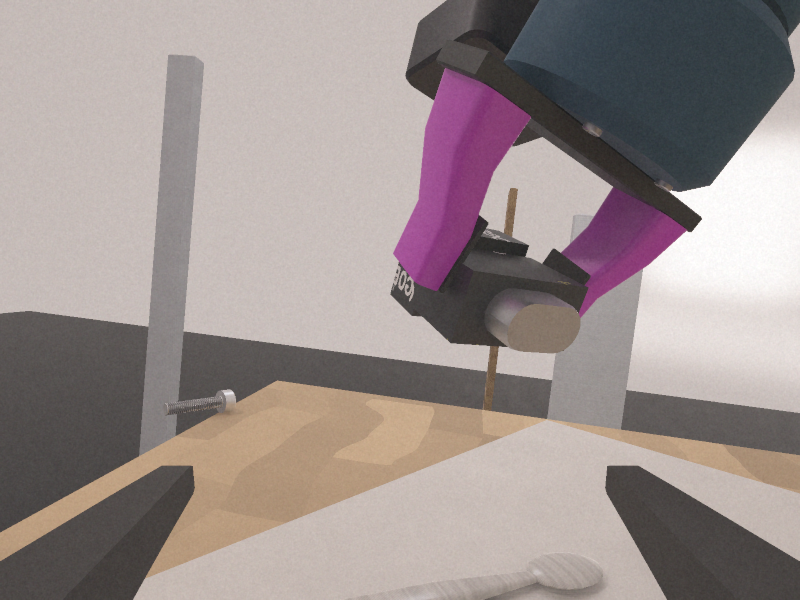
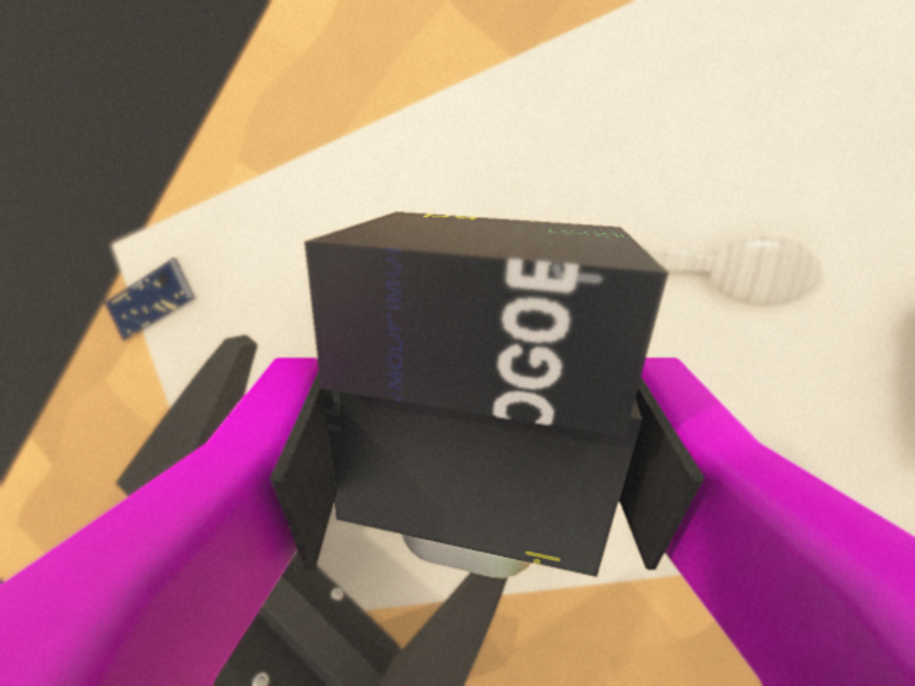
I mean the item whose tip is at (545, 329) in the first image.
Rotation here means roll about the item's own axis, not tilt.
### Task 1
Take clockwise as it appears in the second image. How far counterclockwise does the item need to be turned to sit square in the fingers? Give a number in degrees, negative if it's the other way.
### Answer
13
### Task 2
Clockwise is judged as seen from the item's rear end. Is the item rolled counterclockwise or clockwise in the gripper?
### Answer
clockwise
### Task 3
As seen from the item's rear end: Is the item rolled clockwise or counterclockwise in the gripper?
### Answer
clockwise
